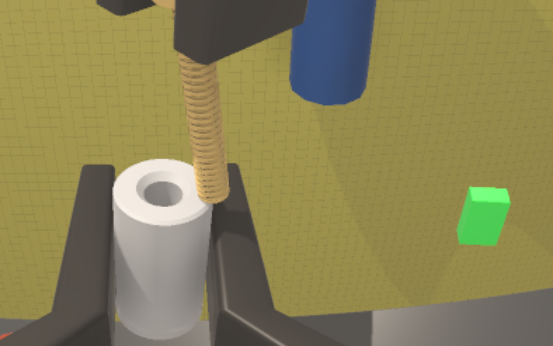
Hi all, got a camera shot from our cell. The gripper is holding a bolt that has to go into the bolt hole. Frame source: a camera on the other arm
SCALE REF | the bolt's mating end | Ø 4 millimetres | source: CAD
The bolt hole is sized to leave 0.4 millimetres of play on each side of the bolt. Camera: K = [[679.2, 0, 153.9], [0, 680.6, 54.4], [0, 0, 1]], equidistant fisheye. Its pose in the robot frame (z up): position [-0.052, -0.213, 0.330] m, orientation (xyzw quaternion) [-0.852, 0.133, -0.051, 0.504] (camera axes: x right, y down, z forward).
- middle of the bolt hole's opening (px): (163, 188)
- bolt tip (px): (213, 193)
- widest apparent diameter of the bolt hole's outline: 39 px
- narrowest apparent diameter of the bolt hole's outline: 26 px
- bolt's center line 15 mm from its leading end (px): (201, 94)
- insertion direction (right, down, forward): [-0.02, 0.87, 0.49]
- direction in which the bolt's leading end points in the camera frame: [0.14, 0.83, 0.54]
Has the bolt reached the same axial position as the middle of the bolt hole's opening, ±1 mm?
yes
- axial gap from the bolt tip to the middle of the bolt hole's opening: 0.4 mm
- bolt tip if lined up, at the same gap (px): (163, 185)
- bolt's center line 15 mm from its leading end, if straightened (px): (222, 88)
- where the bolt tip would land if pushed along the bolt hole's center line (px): (213, 195)
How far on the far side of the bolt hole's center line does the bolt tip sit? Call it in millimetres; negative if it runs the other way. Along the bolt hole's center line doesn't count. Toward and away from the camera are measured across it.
-0.8
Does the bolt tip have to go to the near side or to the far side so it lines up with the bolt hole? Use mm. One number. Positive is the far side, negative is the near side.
+0.8
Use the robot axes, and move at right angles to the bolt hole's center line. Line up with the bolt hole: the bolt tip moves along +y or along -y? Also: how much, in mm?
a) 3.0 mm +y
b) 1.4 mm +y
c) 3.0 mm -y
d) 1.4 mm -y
a
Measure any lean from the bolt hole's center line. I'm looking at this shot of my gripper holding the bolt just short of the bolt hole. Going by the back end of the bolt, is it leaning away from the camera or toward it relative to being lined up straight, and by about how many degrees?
Toward the camera, 4.2°
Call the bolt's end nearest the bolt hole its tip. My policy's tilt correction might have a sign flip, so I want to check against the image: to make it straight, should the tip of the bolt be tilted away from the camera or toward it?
The tip should be tilted toward the camera.
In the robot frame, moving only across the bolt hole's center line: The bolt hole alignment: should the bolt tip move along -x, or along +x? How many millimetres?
-x, 5.4 mm
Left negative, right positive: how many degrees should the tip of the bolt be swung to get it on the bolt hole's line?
-8.8°
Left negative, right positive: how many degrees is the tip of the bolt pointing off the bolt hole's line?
8.8°
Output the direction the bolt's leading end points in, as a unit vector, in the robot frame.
[0.11, 0.04, -0.99]
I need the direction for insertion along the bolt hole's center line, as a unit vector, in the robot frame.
[-0.06, 0.03, -1.00]
